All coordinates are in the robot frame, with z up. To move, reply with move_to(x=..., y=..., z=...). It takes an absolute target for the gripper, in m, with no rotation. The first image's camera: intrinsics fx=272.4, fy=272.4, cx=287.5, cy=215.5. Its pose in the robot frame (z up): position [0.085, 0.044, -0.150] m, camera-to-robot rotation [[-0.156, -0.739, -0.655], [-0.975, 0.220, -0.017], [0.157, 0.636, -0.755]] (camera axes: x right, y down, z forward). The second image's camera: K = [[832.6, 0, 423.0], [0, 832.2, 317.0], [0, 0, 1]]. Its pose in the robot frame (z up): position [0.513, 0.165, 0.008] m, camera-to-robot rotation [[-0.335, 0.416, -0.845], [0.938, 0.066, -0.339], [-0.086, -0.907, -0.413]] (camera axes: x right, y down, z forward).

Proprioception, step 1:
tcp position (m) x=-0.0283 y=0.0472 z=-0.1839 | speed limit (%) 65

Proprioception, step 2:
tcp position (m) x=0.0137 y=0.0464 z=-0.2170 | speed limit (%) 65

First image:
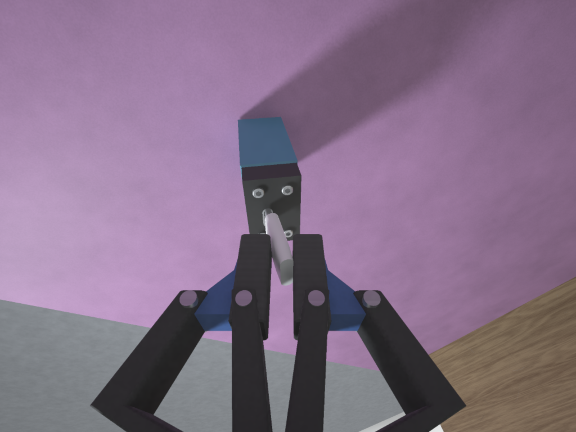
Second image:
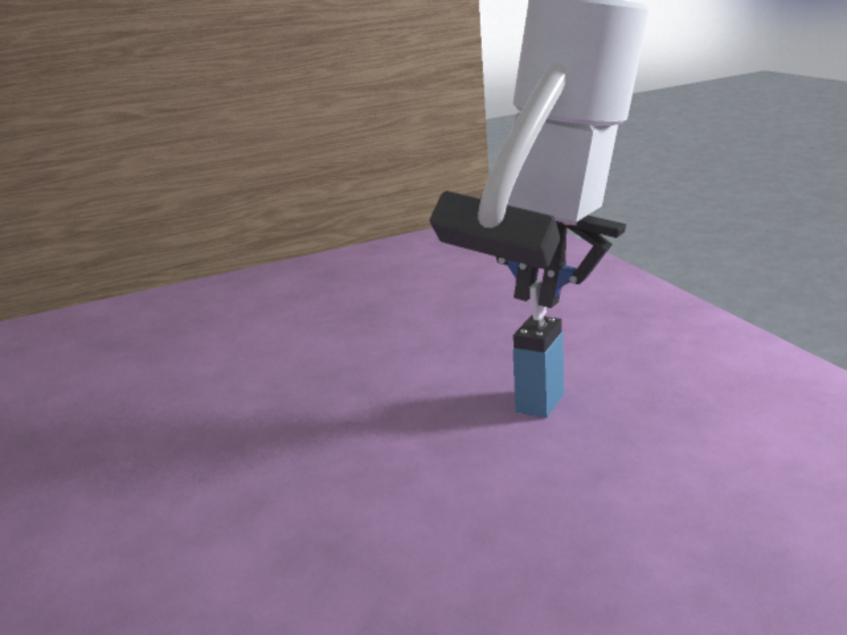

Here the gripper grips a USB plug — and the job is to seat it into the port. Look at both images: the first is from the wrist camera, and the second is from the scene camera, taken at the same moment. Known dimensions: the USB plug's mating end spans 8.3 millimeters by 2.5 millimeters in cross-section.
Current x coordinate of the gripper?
0.0137 m
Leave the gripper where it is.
move_to(x=0.0137, y=0.0464, z=-0.2170)
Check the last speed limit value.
65%
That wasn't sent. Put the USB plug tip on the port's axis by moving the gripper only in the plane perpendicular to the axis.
move_to(x=0.0116, y=0.0467, z=-0.2170)
